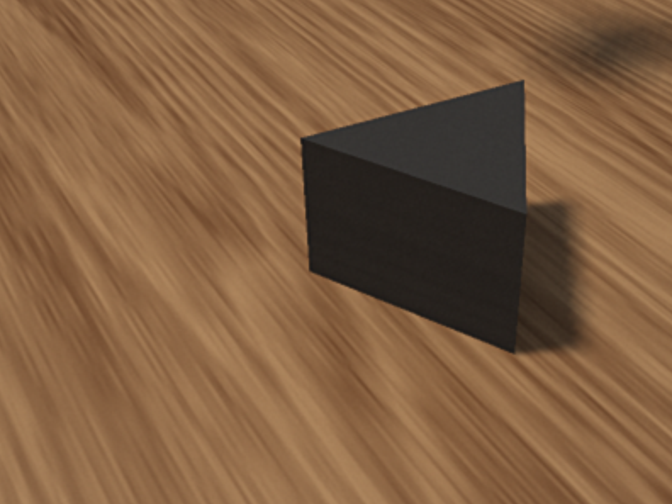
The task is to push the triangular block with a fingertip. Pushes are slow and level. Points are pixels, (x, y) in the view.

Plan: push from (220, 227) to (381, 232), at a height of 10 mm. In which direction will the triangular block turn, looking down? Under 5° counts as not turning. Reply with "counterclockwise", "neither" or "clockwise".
neither
